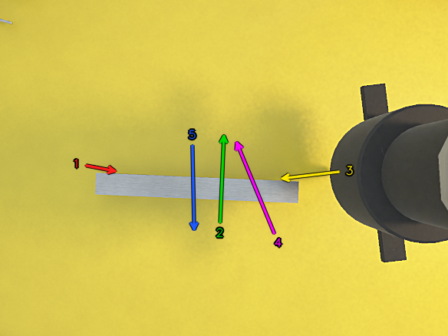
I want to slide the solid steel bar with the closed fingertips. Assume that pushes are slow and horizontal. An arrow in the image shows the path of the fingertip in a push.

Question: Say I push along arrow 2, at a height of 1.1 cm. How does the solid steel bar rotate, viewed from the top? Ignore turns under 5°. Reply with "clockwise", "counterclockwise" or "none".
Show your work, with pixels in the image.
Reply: The push goes from (220, 222) to (223, 136).
In the image, it goes mostly up.
The center of mass is at (197, 187).
The push's line passes right of the center of mass.
Pushing up, right of the center of mass, turns it counterclockwise.
Answer: counterclockwise
